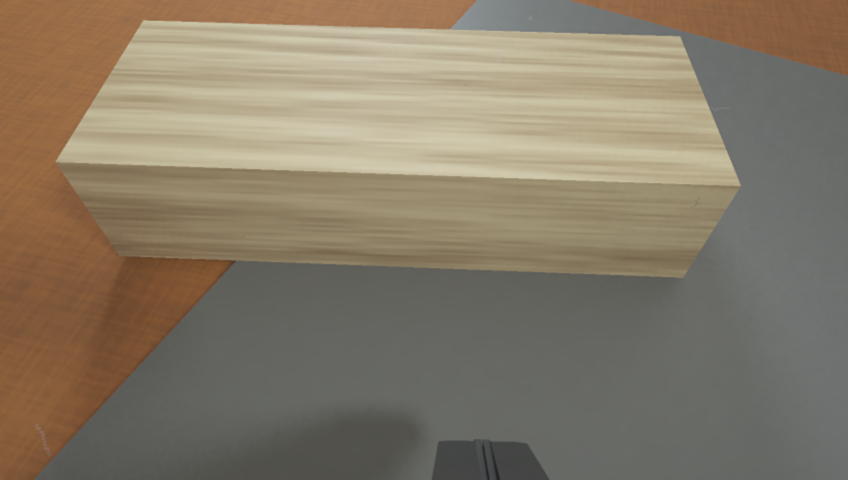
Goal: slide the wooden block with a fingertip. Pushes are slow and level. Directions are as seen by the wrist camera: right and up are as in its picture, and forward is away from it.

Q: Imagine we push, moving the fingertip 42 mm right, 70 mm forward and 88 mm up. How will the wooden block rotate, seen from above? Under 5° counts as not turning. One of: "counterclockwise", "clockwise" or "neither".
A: counterclockwise

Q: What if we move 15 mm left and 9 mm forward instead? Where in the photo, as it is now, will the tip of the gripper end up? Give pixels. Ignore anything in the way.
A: [396, 434]

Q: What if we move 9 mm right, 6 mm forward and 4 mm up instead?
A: [524, 415]
